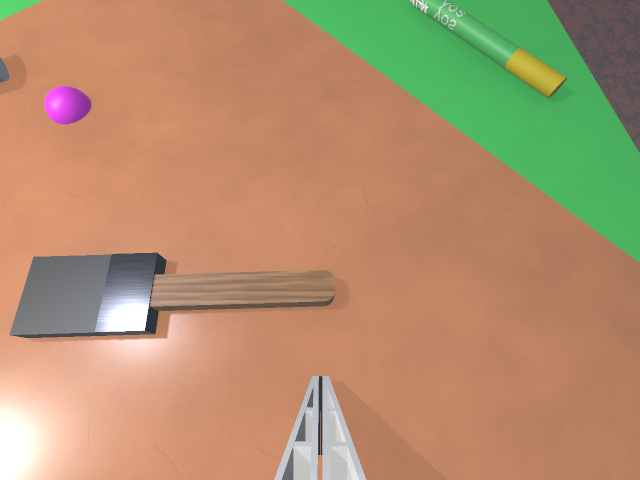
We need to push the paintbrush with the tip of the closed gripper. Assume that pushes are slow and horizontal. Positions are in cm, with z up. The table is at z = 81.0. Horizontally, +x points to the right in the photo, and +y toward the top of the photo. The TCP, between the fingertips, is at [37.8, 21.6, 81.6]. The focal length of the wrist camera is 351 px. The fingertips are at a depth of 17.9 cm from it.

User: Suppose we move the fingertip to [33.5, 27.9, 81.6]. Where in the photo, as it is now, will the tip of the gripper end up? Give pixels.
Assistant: [247, 273]

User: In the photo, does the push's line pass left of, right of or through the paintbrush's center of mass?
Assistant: Right of it

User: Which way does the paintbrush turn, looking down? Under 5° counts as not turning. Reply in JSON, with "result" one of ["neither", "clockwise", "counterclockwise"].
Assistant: {"result": "counterclockwise"}
